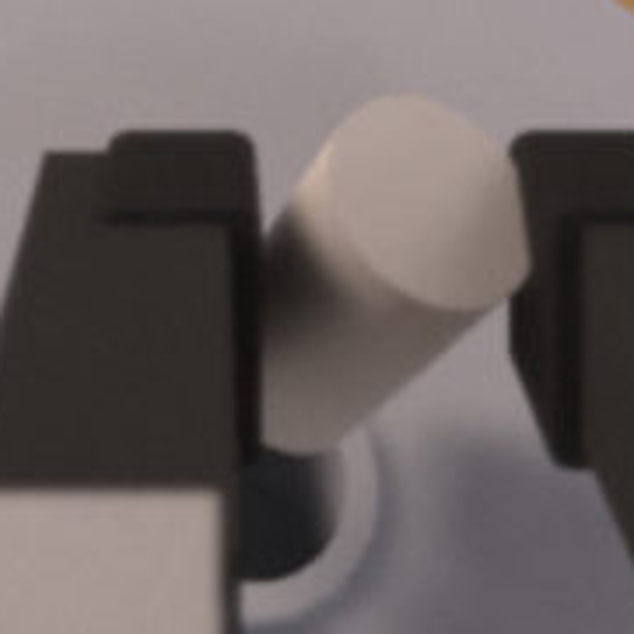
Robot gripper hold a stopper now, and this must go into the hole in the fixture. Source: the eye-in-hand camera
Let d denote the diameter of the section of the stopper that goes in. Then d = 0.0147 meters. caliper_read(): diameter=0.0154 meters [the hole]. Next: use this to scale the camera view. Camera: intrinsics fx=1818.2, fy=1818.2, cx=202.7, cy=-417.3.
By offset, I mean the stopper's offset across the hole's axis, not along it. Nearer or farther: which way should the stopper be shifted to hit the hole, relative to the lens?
Nearer

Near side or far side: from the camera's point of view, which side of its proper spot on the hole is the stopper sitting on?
Far side

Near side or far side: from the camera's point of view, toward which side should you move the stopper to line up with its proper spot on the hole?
Near side

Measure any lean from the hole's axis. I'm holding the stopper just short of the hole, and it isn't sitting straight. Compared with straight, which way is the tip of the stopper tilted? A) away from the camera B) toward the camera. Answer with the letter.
B

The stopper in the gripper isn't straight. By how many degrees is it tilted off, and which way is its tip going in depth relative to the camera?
10°, tip toward the camera

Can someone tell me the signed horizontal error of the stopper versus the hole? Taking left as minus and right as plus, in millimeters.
+0.8 mm

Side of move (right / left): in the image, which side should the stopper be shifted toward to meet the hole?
Left

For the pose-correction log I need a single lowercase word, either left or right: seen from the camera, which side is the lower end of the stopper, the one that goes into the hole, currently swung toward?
left
